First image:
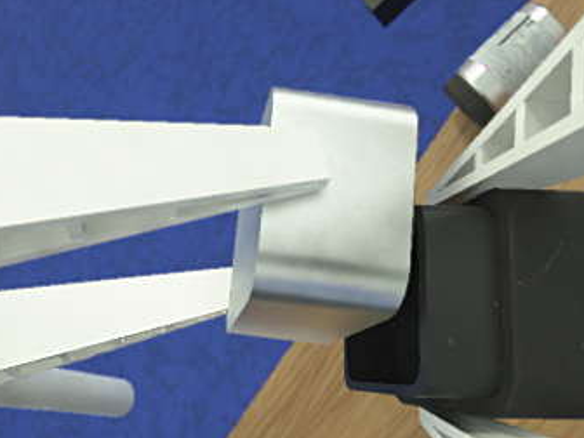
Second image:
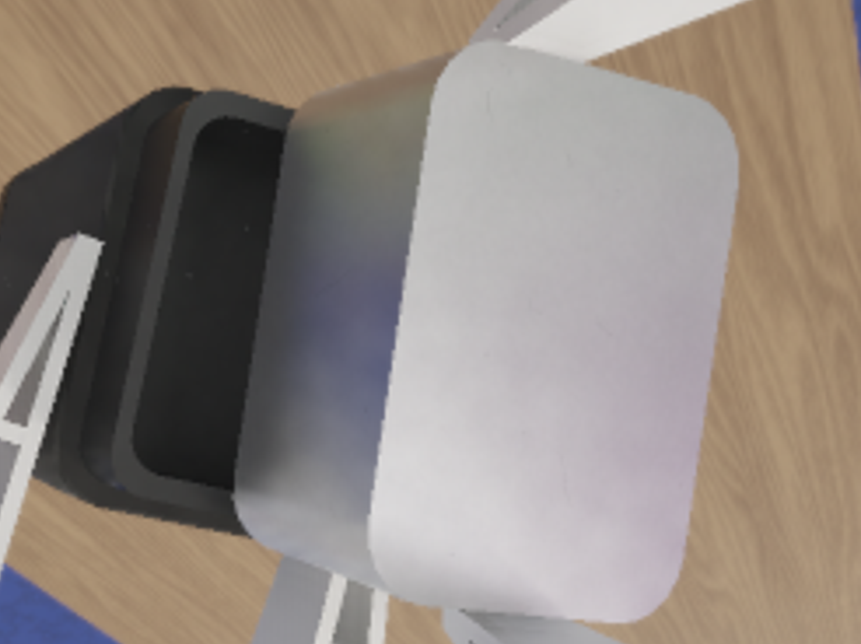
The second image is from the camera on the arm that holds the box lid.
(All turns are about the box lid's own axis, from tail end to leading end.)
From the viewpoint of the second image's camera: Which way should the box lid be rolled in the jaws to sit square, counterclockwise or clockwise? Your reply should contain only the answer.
counterclockwise
